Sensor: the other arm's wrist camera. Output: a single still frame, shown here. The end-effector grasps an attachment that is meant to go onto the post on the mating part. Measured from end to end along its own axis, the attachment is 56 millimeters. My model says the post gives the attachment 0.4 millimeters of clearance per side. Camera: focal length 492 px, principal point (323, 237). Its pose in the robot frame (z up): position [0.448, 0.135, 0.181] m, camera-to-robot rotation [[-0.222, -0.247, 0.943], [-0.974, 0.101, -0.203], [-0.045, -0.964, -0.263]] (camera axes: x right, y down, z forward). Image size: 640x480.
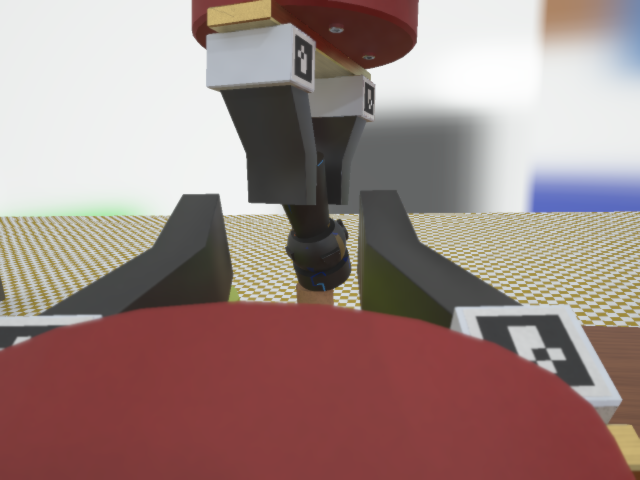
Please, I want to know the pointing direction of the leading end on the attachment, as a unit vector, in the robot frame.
[0.35, -0.23, -0.91]

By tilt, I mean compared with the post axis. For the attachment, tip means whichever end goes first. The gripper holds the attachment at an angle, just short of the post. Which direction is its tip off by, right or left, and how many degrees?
Right, 9 degrees

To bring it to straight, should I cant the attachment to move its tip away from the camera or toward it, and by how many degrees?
Tip toward the camera, 23°

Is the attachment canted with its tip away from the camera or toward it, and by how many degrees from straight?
Tip away from the camera, 23°

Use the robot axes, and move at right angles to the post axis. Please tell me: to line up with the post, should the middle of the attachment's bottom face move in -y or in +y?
+y

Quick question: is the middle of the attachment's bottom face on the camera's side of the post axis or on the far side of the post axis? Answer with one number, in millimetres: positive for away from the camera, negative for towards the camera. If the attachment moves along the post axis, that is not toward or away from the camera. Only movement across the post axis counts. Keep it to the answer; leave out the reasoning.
1.5

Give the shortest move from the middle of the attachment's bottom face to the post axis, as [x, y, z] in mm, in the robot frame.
[-0.5, 4.9, 0.0]

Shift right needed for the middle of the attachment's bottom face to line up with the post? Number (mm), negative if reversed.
-4.7

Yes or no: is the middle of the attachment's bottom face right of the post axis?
yes
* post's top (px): (314, 284)
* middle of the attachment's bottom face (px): (324, 272)
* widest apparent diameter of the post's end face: 37 px
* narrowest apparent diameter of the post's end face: 13 px
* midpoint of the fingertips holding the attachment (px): (301, 204)
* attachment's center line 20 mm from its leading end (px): (315, 237)
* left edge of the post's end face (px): (296, 285)
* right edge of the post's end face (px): (332, 283)
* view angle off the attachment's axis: 48°
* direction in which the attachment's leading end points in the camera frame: [0.19, 0.77, 0.61]
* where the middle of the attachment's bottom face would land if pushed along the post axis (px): (324, 282)
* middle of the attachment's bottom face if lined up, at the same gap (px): (313, 273)
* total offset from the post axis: 4.9 mm
